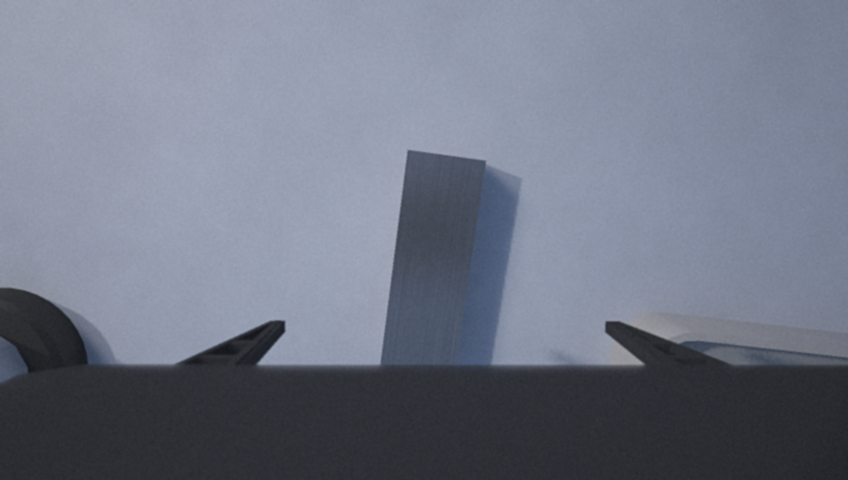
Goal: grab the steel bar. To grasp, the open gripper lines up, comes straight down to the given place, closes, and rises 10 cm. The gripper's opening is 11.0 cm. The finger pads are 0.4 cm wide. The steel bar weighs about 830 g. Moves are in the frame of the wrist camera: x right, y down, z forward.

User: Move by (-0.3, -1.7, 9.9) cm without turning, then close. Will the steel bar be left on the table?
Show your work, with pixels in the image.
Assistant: Open fingertips: (336, 262) and (525, 263)
Their height above the table: 0.8 cm
Way in: clear.
The fingers overlap it by 1.3 cm from their tips.
Width at the pads: 4.2 cm
Once gripped, the pads press on it about 5° from head-on.
Weight: about 830 g
Center of mass: (430, 264), 0.1 cm horizontally from the middle of where it's gripped
The pads can hold that.
Answer: No
